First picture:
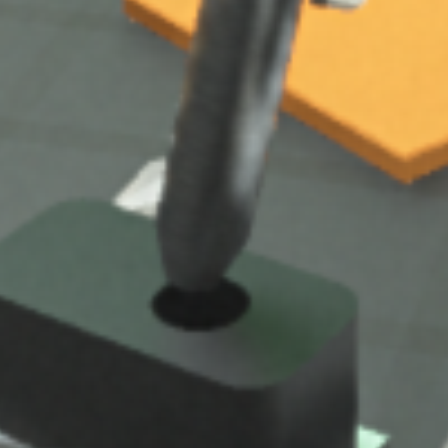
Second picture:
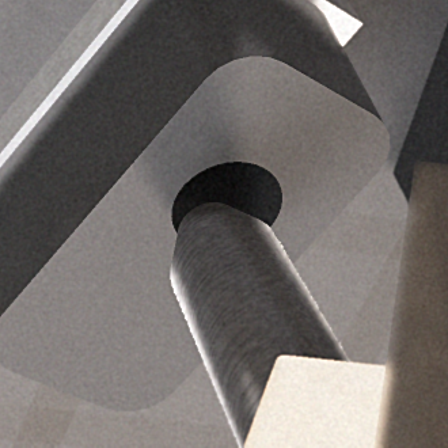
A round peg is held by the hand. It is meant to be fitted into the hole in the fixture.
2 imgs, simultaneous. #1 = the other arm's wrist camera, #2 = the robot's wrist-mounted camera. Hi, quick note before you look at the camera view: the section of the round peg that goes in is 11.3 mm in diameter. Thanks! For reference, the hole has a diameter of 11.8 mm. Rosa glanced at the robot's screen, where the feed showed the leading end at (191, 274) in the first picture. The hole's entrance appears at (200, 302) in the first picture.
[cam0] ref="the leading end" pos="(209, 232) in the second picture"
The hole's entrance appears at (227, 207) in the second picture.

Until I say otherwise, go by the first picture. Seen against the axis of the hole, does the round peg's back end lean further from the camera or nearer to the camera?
Nearer

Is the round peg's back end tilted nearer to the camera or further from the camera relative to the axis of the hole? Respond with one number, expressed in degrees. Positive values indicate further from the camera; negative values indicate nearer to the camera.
-2

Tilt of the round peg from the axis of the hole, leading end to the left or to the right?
Left

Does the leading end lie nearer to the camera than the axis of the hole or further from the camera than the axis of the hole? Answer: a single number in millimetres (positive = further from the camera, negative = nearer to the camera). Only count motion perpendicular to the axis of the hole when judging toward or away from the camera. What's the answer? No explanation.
2
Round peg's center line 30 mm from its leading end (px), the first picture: (240, 55)
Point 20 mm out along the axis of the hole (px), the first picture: (195, 155)
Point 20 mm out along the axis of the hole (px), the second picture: (277, 350)
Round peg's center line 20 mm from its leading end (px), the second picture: (265, 342)
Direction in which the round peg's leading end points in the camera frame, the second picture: [-0.25, -0.28, 0.93]
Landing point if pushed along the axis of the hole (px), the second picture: (204, 216)
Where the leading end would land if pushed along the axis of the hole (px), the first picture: (192, 291)

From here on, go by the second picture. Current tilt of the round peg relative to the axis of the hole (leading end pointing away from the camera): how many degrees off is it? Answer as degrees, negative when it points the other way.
11

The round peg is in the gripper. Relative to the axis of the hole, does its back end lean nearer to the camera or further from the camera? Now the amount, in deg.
Nearer, 11 degrees
